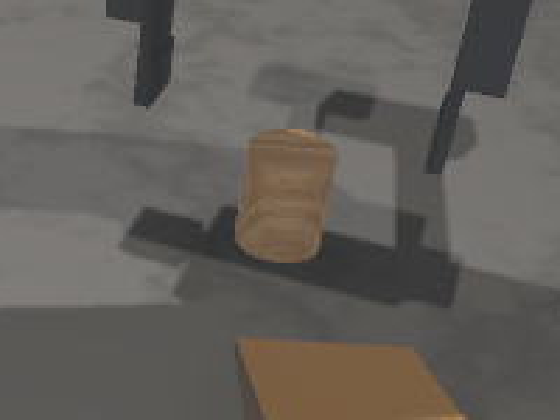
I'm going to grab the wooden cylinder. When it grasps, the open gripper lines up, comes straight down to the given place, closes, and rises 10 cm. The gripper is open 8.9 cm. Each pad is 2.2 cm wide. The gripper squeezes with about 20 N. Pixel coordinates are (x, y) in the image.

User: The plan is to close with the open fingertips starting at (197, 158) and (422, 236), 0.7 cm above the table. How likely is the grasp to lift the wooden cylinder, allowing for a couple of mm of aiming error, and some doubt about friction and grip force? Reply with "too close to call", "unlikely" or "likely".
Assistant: unlikely
